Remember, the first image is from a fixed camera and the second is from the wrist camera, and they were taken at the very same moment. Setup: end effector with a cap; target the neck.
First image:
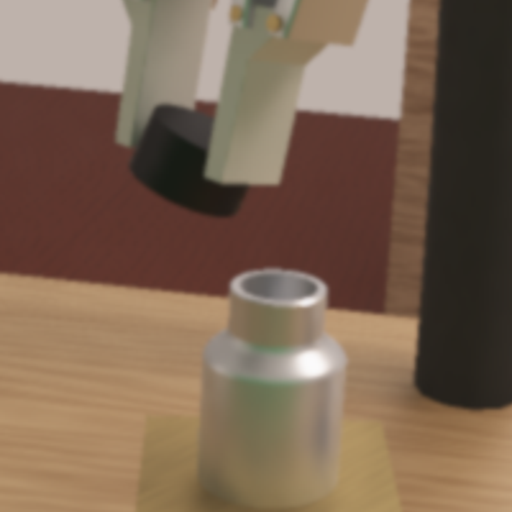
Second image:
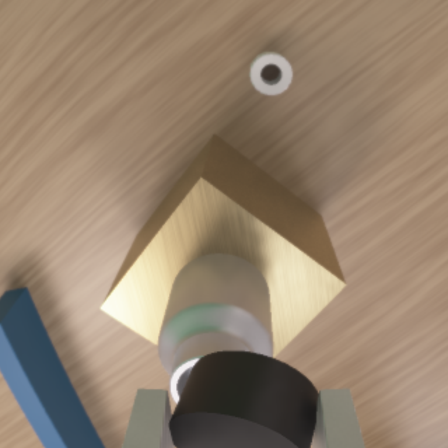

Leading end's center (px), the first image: (183, 187)
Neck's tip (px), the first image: (278, 286)
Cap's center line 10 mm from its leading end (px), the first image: (198, 156)
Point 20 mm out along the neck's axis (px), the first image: (282, 220)
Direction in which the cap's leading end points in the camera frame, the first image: [-0.43, 0.87, 0.24]
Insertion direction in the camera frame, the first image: [-0.07, 0.96, 0.26]
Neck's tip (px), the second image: (211, 390)
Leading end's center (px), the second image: (254, 391)
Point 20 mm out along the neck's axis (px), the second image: (207, 433)
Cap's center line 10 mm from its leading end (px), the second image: (244, 424)
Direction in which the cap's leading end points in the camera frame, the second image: [0.26, -0.59, 0.76]
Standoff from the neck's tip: 30.1 mm
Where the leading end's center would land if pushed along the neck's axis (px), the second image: (253, 325)
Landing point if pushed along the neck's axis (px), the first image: (179, 289)
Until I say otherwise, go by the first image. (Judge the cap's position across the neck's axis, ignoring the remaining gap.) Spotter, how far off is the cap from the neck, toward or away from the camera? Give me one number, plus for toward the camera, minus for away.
+5.7 mm
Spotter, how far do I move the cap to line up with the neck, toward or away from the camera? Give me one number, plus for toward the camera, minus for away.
-5.7 mm
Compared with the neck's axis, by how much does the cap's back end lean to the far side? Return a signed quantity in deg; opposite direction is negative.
-2
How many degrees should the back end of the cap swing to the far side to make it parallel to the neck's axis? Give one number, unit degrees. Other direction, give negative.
2
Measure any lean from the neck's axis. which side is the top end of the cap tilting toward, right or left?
right
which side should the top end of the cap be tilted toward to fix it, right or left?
left
